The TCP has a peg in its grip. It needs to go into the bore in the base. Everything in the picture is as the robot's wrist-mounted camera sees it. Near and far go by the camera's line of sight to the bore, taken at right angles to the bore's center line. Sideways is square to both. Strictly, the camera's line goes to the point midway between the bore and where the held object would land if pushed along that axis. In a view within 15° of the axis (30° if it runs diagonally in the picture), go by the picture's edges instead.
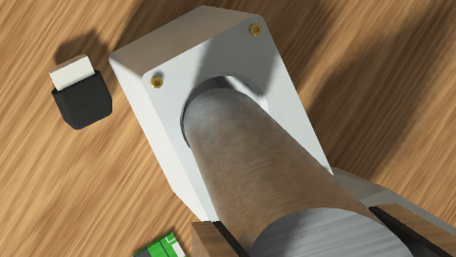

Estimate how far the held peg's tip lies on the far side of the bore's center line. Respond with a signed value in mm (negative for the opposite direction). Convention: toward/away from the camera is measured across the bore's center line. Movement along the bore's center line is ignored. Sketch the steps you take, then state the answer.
Tip at (224, 125), bore at (224, 117)
Gap along the axis ≈ 6.7 mm
Pushed straight in, it lands at (215, 120)
Its miss has a component of 6.7 px towards the camera
Scale that way ≈ 2.2 px/mm
Offset = 6.7 / 2.2 = 3.0 mm
So: -3.0
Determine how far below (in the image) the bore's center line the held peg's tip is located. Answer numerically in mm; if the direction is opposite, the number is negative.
3.0
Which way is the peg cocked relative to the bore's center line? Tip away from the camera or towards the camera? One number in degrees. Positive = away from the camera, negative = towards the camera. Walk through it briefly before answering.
Tip at (224, 125)
50 mm back along its center line: (257, 175)
If it were straight, that would be at (314, 181)
The difference has a component of 44.1 px towards the camera
At about 2.97 px/mm, that's 44.1 / 2.97 = 14.8 mm
Its tail end leans asin(14.8 / 50) = 17° that way, so its tip points away from the camera
So: 17
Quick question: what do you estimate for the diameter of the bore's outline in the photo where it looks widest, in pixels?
83
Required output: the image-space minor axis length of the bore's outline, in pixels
77
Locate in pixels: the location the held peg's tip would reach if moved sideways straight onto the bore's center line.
(233, 123)
